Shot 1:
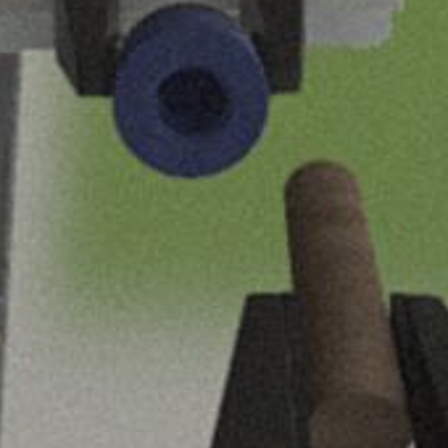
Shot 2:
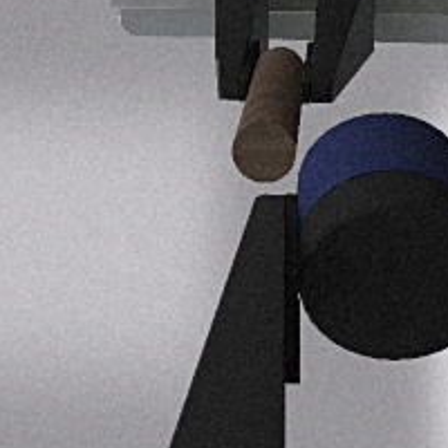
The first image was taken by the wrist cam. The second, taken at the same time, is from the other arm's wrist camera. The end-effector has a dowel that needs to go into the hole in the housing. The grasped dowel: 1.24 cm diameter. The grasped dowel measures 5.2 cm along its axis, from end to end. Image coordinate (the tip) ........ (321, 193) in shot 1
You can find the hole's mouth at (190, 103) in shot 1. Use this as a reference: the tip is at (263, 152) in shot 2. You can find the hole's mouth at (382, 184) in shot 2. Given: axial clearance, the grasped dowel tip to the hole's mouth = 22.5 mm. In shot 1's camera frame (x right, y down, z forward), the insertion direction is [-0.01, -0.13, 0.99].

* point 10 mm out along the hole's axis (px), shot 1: (192, 118)
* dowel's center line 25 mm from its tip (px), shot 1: (336, 290)
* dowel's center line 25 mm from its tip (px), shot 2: (272, 108)
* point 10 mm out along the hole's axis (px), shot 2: (376, 150)
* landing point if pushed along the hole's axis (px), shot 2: (260, 228)
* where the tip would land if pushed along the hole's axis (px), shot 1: (304, 151)
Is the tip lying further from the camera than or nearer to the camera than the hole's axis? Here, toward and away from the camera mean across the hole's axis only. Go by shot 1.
further
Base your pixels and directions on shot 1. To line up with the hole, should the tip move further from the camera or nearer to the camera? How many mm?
14.0 mm nearer
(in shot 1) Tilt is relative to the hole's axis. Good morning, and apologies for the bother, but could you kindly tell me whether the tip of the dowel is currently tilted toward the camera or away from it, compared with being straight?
Toward
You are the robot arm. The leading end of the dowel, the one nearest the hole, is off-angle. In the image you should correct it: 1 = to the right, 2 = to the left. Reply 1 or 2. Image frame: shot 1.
2
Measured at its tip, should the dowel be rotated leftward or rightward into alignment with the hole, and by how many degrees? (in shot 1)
Leftward, 6°
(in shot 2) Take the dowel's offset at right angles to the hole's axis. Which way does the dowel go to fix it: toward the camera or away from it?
Toward the camera, 8.0 mm.
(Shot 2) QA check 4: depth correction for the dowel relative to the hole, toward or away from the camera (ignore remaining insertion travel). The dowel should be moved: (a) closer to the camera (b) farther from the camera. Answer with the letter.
a
